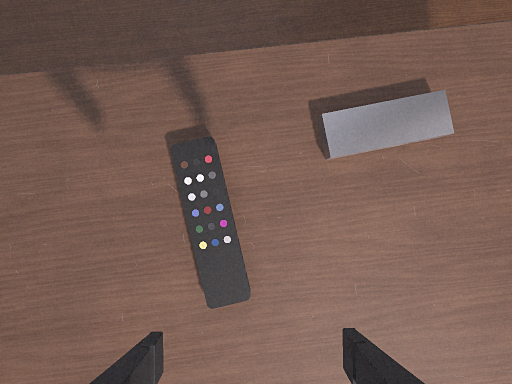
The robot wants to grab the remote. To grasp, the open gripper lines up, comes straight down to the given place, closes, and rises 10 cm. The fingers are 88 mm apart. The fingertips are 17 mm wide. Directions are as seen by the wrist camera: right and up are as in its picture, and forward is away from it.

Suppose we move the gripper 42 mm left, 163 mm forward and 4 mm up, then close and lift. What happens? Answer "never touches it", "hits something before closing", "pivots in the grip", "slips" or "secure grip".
secure grip
